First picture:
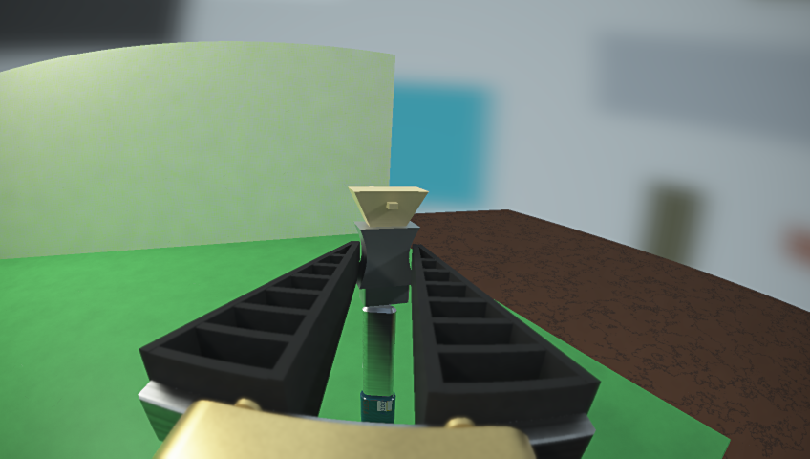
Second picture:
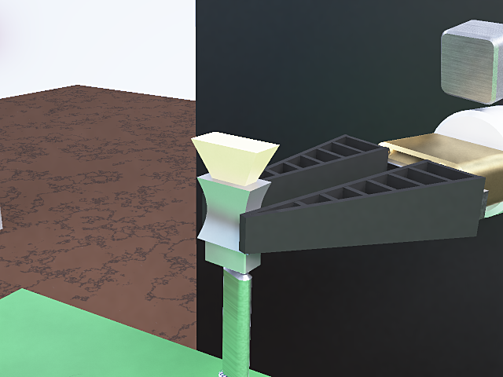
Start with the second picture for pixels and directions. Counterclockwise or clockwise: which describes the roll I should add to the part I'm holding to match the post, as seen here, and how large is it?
Clockwise, 19.2°.
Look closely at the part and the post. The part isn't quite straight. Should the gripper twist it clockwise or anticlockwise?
clockwise
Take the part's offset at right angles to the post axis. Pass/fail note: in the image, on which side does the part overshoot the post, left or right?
Left
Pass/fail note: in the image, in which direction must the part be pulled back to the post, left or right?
Right
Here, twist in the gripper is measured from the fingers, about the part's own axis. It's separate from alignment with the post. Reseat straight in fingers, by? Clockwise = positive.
+19.2°
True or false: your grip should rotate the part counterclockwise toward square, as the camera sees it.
False
